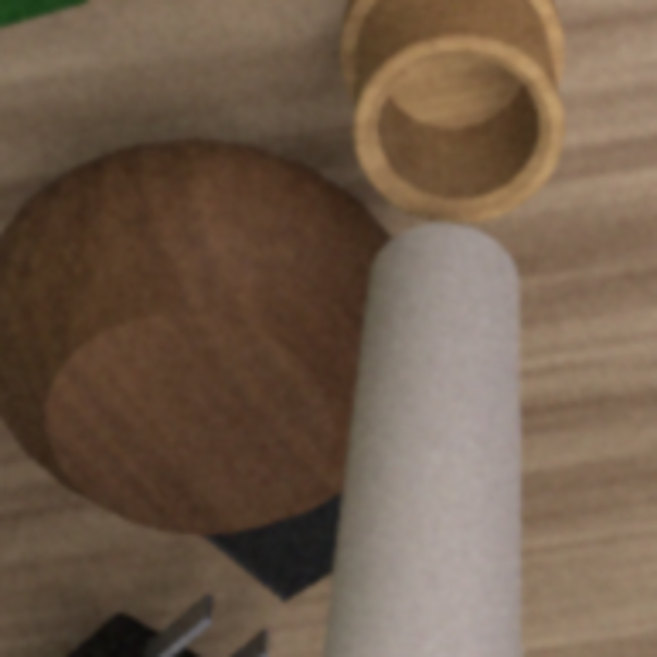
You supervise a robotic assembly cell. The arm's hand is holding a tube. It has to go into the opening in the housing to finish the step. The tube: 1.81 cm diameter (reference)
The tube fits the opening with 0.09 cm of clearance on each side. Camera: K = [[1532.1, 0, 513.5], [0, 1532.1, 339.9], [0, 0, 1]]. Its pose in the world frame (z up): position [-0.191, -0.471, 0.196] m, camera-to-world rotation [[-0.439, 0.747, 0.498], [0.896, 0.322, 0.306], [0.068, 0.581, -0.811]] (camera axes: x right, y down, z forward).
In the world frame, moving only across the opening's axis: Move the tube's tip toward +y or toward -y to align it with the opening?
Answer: -y

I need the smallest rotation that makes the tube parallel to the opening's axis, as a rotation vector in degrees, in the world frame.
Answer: [-2, -4, 0]

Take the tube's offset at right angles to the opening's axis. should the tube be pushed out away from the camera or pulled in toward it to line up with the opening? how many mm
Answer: pulled in toward the camera, 14 mm

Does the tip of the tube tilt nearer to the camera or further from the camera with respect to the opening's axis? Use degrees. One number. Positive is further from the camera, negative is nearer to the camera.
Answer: -2.4

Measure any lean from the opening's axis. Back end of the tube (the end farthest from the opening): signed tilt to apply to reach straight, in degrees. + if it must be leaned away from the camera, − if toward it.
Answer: -2.4°

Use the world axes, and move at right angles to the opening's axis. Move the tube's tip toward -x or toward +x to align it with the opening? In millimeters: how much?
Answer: 13 mm -x

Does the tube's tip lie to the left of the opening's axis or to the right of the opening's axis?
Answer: left

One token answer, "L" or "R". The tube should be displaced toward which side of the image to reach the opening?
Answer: R

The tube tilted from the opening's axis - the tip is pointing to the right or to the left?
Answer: right

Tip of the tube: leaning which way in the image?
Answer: Right

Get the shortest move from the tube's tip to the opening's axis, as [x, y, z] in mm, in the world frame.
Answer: [-13.5, -3.7, 0.0]

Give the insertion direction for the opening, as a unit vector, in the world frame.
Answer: [0.00, 0.00, -1.00]

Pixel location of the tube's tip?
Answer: [444, 285]

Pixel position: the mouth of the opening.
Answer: [459, 134]

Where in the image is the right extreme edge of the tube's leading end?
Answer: [518, 283]

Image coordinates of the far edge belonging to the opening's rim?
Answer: [464, 204]

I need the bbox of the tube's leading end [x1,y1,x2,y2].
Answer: [369, 223, 519, 344]

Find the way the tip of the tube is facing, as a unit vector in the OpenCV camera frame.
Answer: [0.00, -0.62, 0.79]

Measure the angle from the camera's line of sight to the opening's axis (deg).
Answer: 28.0

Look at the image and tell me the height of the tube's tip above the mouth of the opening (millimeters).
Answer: 13

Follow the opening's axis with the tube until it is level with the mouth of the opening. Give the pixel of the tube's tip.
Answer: [441, 231]

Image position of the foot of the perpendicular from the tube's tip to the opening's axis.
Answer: [463, 186]
